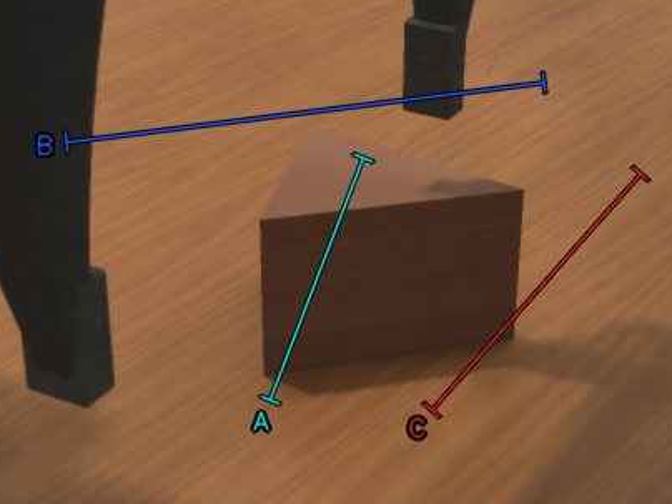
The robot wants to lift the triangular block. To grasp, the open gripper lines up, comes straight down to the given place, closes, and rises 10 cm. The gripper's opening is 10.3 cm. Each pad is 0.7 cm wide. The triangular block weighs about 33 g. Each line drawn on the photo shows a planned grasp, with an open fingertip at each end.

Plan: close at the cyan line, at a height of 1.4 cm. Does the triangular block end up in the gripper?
Yes
